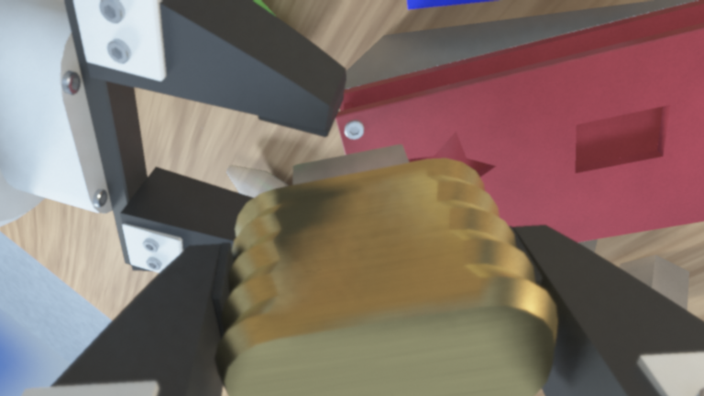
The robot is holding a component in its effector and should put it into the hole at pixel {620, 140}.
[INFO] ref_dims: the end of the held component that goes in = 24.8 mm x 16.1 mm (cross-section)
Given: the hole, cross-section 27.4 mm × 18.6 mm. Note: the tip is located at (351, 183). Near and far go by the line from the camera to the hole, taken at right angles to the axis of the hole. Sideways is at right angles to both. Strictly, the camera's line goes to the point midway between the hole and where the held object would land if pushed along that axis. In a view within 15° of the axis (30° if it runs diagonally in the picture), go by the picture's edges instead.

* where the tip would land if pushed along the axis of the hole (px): (352, 91)
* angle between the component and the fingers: 0 deg
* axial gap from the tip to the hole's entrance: 58 mm
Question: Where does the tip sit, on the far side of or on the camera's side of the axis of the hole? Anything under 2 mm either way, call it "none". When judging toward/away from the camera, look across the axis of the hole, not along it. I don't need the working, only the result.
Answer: camera's side
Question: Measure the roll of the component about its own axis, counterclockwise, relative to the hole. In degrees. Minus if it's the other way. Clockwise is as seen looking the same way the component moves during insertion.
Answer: -4
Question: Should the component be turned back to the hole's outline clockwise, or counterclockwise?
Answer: counterclockwise
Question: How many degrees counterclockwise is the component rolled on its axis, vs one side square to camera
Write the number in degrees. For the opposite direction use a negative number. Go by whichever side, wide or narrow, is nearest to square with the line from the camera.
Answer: 0
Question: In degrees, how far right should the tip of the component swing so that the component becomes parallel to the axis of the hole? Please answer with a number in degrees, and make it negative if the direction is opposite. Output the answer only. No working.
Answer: 5
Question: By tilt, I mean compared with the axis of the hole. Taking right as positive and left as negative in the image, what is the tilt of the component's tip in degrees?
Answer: -5°
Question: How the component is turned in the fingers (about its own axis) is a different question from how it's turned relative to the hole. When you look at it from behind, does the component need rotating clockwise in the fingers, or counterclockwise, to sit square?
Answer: clockwise
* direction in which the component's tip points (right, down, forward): [-0.02, -0.60, 0.80]
